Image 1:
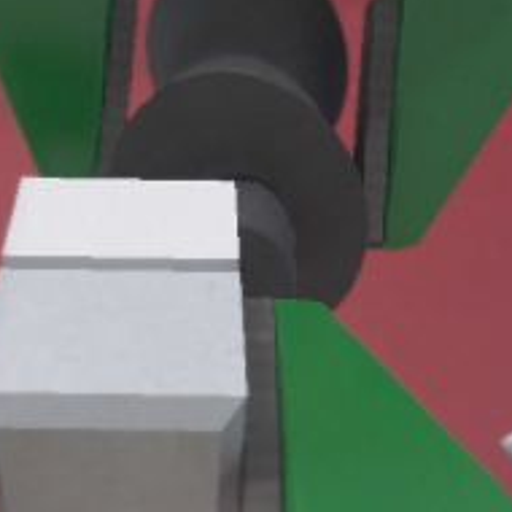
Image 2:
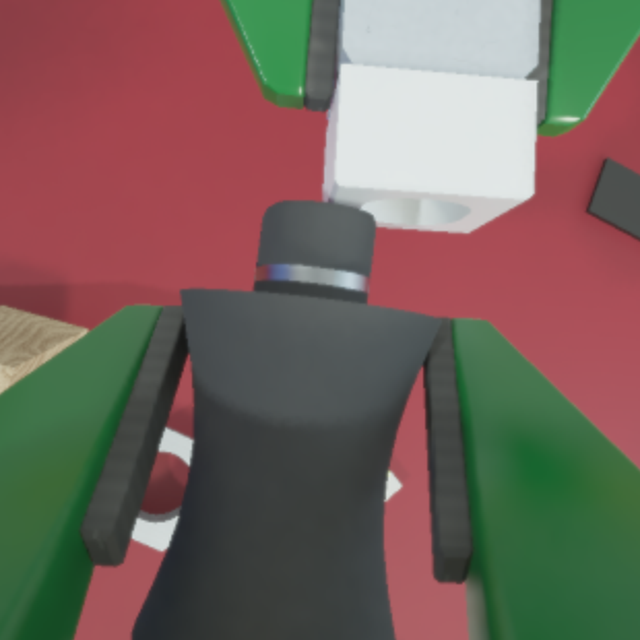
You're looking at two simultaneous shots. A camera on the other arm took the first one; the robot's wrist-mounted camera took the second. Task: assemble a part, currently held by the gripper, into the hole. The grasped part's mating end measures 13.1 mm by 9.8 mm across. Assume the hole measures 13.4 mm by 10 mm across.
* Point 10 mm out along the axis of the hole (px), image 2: (408, 319)
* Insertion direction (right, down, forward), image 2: [0.05, -1.00, 0.07]
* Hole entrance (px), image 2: (413, 213)
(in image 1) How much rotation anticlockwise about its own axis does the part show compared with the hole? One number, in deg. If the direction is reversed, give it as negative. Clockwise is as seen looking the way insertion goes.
-15
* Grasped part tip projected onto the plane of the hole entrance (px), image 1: (235, 288)
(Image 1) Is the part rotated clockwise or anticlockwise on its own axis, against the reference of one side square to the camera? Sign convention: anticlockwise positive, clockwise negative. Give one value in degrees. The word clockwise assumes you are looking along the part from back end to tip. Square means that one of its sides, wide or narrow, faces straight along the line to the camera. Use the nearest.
-15
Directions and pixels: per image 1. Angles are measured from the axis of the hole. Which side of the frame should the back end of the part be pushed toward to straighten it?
Left
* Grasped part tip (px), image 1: (235, 284)
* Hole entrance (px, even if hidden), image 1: (131, 274)
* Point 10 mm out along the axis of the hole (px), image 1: (137, 204)
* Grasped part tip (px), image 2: (319, 214)
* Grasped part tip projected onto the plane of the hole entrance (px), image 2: (319, 208)
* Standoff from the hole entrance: 0.5 mm
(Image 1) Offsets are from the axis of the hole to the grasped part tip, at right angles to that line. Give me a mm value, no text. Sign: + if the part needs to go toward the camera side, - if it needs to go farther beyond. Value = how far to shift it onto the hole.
1.3
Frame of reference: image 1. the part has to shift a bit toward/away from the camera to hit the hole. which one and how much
toward, 1.3 mm
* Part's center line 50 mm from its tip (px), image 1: (249, 27)
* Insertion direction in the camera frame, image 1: [-0.01, 0.64, -0.77]
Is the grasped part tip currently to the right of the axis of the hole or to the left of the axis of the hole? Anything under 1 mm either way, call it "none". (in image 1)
Right
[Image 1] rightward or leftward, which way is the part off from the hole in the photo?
rightward
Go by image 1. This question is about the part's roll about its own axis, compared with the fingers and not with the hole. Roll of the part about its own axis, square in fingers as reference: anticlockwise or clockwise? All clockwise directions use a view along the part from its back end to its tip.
Clockwise
